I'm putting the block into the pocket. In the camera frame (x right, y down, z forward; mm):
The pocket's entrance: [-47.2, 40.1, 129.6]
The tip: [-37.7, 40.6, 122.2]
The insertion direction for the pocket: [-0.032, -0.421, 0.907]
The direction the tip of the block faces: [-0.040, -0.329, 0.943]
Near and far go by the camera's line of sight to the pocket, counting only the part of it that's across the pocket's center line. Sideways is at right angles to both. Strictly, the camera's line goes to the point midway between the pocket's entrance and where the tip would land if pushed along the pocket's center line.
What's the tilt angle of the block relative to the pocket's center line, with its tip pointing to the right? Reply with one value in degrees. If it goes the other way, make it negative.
1.9
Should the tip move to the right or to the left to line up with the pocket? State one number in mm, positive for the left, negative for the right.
7.4
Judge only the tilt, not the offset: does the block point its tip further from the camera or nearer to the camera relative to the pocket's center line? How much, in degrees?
Further, 5.4°
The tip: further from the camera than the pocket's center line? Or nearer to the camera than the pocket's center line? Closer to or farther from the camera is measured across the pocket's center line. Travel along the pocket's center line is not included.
Nearer
